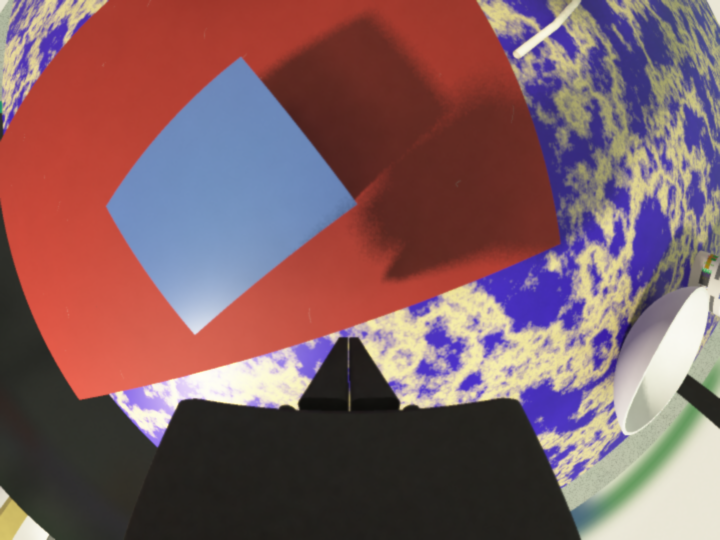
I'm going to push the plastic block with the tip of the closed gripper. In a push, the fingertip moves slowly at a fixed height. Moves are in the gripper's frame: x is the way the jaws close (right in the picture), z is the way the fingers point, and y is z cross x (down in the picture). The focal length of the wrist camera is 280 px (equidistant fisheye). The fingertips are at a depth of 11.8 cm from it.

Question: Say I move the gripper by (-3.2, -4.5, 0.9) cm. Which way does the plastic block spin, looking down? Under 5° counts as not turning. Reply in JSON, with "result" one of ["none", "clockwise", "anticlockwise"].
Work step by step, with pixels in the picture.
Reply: The push goes from (348, 340) to (266, 234).
In the picture, it goes mostly up.
The center of mass is at (235, 198).
The push's line passes through the center of mass.
Pushing up, through the center of mass, slides it with almost no turn.
Answer: {"result": "none"}

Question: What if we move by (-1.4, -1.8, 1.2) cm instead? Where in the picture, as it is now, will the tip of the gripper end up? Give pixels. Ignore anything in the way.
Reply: (316, 289)

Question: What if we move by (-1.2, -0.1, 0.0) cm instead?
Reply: (321, 338)

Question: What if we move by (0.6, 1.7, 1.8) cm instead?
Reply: (360, 343)
